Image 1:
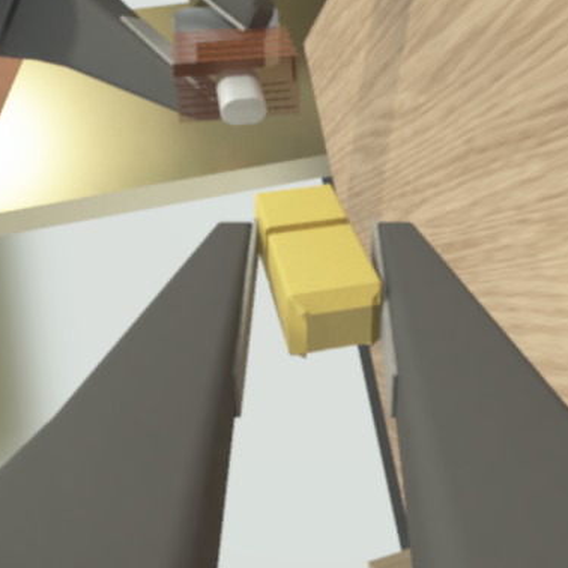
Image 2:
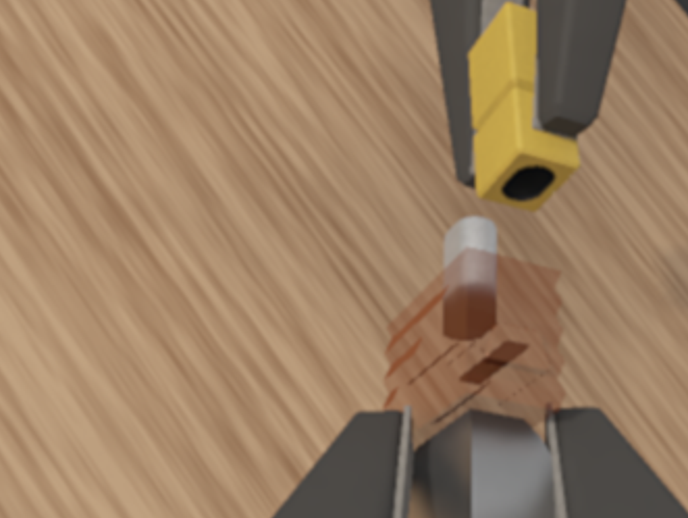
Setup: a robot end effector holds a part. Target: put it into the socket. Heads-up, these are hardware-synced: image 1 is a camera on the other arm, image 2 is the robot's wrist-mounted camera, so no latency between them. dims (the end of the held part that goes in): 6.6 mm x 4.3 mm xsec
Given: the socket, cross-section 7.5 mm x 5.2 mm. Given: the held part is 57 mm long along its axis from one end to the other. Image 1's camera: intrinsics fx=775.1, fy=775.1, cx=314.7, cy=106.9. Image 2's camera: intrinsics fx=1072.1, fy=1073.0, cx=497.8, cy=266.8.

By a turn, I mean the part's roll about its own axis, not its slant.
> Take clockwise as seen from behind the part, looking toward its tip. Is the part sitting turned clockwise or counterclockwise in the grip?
Clockwise

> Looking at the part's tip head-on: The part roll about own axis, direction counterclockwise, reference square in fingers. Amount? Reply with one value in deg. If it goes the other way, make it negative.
28

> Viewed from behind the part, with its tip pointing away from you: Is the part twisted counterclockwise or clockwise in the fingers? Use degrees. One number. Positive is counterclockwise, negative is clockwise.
-28

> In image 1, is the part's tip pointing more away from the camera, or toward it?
Toward
